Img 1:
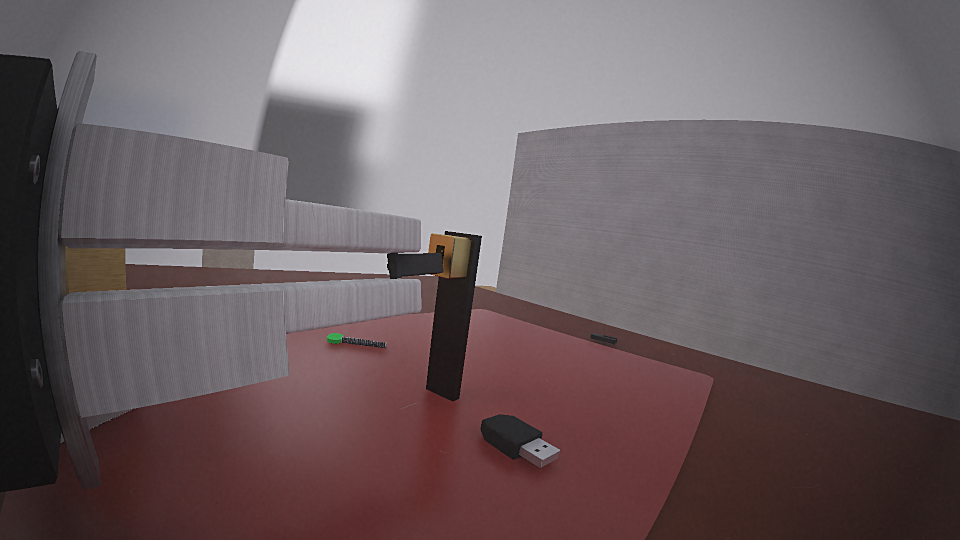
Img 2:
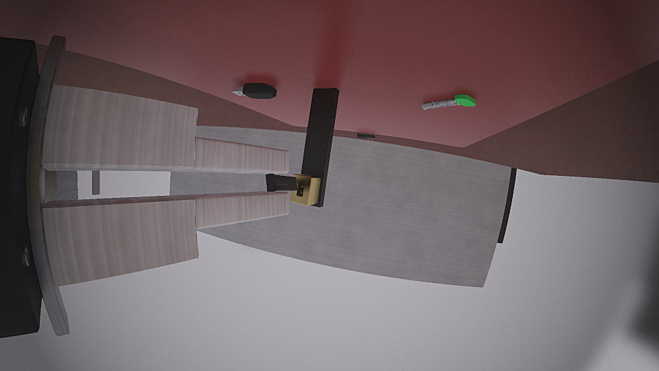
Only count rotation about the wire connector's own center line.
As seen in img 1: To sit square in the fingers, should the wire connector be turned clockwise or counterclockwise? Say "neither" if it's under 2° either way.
clockwise
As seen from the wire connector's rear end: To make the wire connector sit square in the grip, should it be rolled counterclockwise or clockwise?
clockwise
